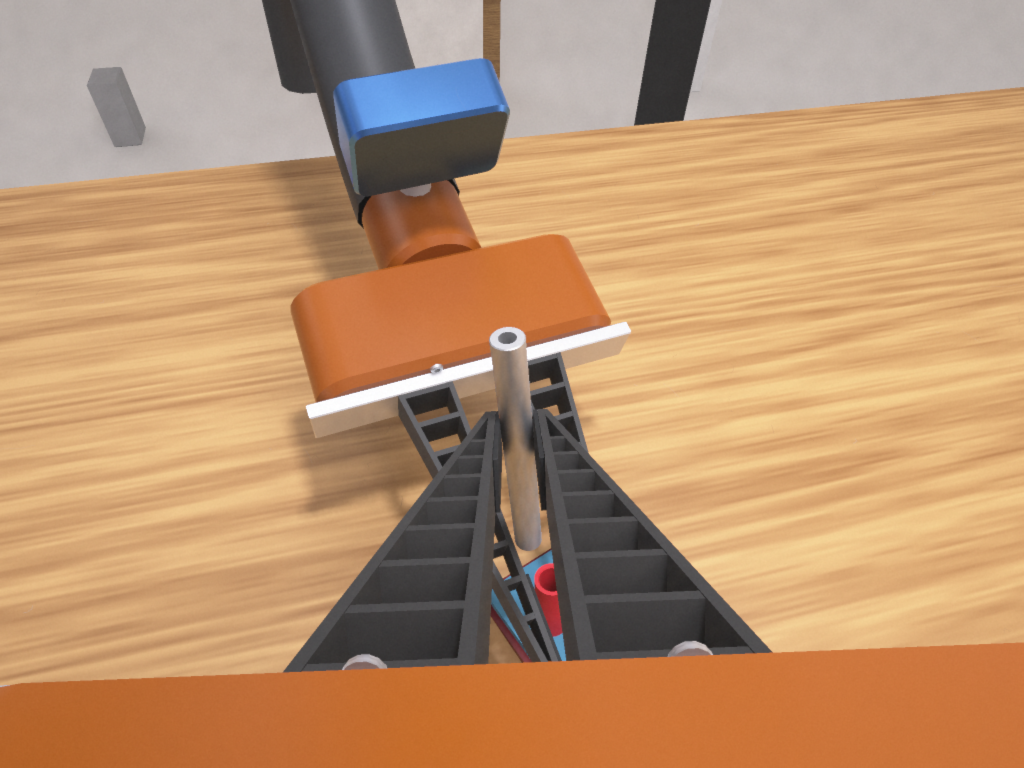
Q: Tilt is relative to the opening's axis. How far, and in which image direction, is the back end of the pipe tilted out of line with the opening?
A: 2° to the left
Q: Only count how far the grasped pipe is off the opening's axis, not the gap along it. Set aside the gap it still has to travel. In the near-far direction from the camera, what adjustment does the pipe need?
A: Move it nearer the camera.
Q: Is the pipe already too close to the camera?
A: No
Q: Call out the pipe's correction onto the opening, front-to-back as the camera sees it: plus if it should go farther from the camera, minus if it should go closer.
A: -2 mm
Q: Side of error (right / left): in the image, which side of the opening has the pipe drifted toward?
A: Left
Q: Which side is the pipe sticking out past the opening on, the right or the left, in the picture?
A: left
